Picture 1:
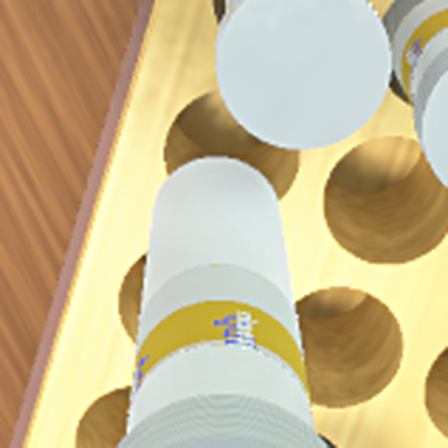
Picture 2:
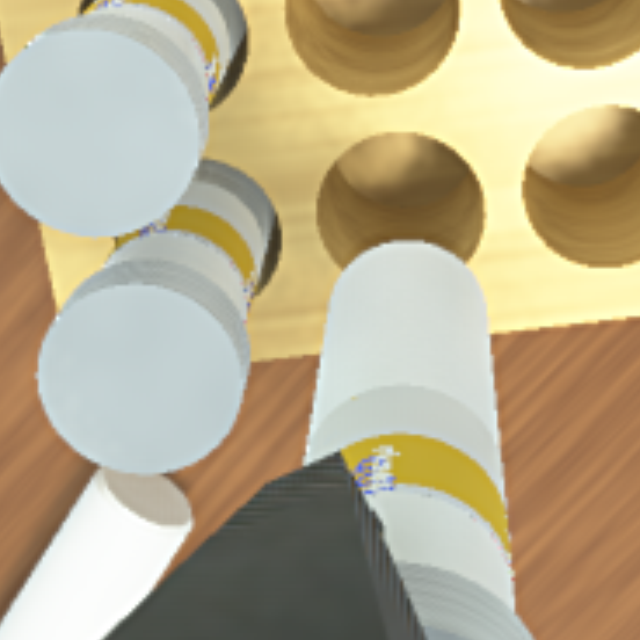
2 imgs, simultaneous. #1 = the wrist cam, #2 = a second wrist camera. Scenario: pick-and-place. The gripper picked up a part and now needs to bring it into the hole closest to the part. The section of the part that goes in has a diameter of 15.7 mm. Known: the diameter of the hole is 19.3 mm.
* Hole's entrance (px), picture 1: (232, 155)
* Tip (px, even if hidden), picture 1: (216, 216)
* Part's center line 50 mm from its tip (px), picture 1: (220, 410)
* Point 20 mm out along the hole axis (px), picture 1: (235, 202)
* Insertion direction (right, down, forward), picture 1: [0.01, -0.27, 0.96]
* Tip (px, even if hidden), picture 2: (407, 312)
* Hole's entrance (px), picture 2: (401, 213)
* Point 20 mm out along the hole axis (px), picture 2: (398, 274)
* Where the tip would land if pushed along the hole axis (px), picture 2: (410, 231)
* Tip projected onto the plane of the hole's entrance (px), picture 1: (214, 155)

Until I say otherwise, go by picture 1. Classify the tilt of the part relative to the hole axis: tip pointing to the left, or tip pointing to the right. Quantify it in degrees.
0 deg

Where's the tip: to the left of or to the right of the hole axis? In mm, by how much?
Left, 2.4 mm

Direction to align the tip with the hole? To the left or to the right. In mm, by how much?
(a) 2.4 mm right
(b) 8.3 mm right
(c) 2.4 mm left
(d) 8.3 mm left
a

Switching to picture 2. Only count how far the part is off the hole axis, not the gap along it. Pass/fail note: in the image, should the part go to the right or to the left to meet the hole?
To the left
